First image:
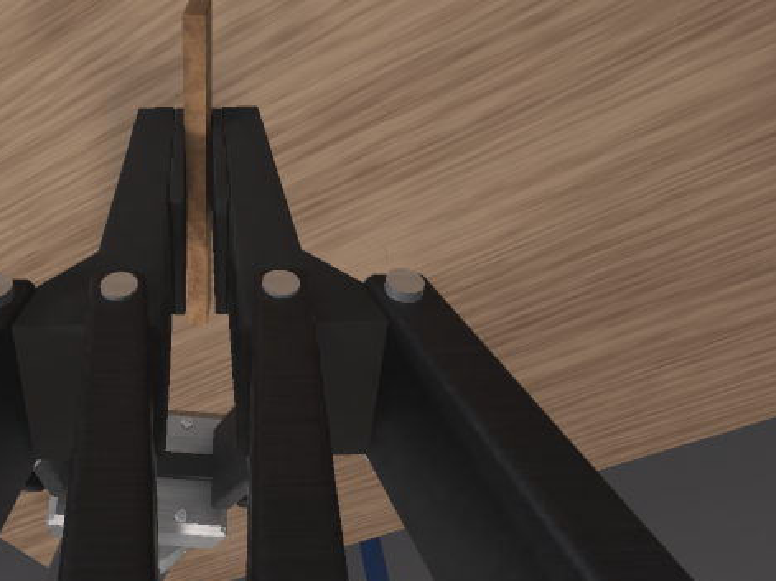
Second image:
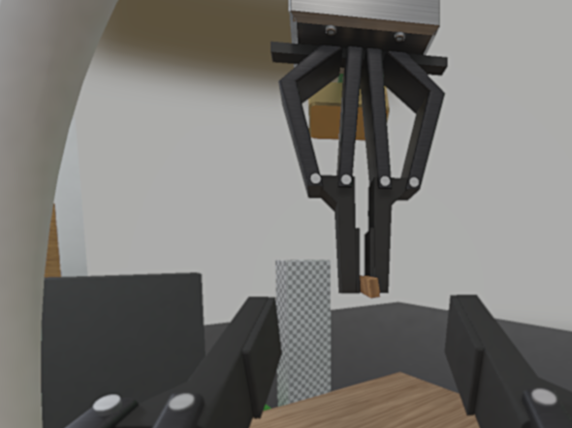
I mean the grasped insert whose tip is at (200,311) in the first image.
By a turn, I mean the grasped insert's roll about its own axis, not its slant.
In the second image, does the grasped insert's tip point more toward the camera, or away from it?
toward
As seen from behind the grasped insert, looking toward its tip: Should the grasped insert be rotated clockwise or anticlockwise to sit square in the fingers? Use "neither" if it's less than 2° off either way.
anticlockwise
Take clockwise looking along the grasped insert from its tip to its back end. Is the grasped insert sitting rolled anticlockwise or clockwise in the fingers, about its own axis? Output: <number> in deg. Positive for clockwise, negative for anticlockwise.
-9
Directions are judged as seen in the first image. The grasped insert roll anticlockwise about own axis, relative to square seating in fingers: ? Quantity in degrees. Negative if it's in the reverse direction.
-9
